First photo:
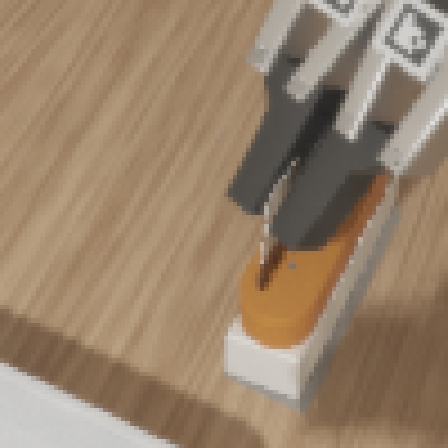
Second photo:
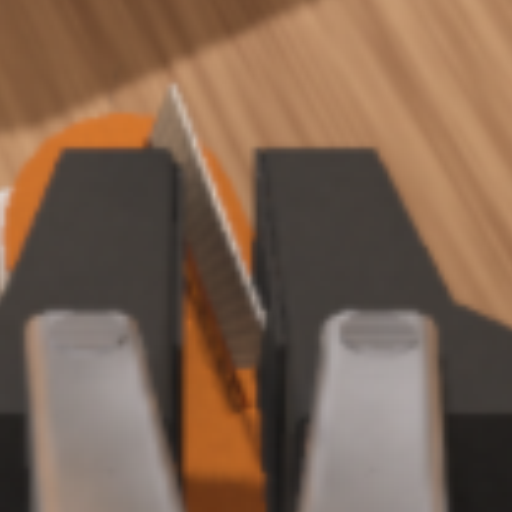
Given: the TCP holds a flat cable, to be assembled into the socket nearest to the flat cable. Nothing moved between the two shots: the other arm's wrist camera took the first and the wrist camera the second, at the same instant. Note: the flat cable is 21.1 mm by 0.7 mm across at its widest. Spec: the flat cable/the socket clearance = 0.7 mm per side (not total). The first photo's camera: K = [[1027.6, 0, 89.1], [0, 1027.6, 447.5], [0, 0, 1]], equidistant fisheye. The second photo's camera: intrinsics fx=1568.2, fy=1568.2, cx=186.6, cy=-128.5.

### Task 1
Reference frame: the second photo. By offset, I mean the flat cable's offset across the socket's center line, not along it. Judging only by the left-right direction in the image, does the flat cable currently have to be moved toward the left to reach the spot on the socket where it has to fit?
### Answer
No
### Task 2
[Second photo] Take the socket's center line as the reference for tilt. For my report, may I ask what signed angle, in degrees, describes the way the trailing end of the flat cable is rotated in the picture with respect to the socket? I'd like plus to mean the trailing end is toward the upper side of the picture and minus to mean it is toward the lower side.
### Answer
-8°
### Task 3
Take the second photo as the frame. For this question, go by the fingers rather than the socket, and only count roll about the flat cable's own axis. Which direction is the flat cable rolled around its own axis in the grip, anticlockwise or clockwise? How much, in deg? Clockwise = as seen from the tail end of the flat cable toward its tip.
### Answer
Anticlockwise, 21°
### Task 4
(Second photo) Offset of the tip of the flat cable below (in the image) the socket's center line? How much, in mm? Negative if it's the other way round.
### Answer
-2.9
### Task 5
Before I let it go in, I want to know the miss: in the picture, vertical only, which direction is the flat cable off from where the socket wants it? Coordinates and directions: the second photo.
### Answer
Up
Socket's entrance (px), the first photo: [278, 261]
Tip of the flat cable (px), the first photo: [273, 265]
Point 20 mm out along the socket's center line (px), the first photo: [278, 215]
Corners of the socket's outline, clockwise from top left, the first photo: [289, 233], [296, 236], [265, 290], [259, 288]
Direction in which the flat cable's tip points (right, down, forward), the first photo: [0.04, 0.57, 0.82]
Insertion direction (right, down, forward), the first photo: [0.14, 0.49, 0.86]
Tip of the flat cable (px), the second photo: [184, 259]
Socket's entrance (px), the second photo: [192, 294]
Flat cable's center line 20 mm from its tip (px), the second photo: [205, 238]
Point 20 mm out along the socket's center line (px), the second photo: [214, 245]
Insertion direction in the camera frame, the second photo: [-0.08, 0.44, 0.89]
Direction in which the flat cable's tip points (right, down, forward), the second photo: [-0.09, 0.32, 0.94]
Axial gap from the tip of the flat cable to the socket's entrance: 1.5 mm
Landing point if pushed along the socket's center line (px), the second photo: [182, 262]
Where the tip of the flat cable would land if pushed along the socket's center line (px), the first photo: [273, 268]
